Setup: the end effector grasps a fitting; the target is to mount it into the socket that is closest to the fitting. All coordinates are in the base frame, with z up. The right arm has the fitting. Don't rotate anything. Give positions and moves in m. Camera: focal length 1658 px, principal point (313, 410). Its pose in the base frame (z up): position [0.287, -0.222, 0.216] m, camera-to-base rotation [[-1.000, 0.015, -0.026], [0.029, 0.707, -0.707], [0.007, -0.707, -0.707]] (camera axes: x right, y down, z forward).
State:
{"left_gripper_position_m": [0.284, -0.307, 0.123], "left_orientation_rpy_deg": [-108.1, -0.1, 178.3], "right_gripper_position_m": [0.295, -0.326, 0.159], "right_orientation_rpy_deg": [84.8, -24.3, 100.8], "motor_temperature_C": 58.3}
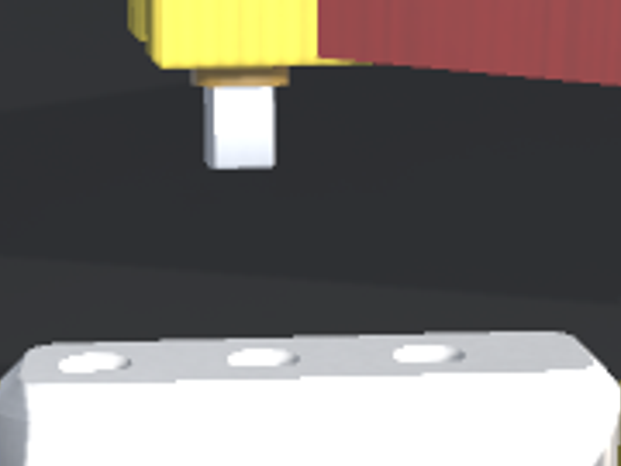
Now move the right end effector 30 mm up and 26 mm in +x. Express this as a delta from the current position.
[0.026, 0.000, 0.030]
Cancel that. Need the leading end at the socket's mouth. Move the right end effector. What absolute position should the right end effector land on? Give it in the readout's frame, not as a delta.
[0.294, -0.317, 0.148]
